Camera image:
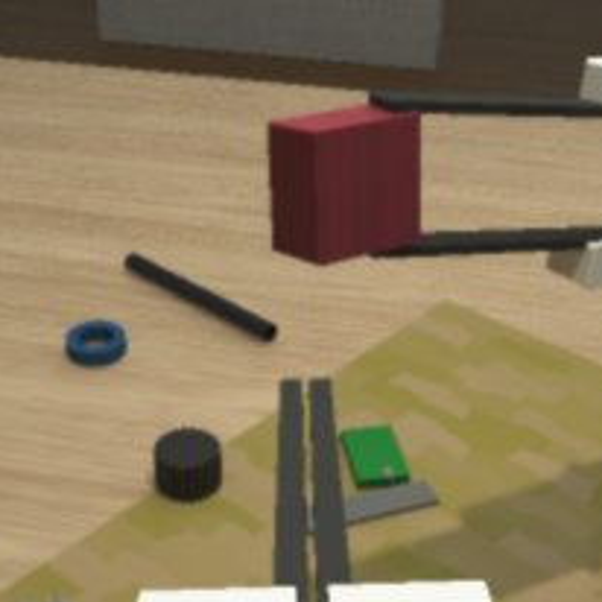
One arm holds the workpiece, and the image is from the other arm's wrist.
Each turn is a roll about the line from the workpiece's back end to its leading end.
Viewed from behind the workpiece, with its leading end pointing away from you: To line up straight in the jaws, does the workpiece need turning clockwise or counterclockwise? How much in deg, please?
Counterclockwise, 5°
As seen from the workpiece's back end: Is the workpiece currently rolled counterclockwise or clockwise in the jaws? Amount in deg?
Clockwise, 5°
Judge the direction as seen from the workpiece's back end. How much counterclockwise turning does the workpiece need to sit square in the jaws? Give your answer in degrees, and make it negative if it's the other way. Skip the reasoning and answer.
5
